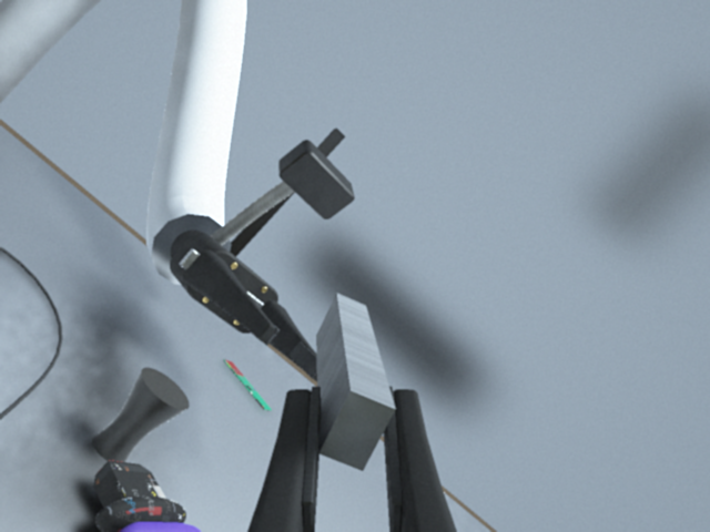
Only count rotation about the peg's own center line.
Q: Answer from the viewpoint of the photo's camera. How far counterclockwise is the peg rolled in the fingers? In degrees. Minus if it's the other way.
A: -25
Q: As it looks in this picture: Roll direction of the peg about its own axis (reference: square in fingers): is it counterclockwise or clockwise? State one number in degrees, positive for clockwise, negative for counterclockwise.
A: 25
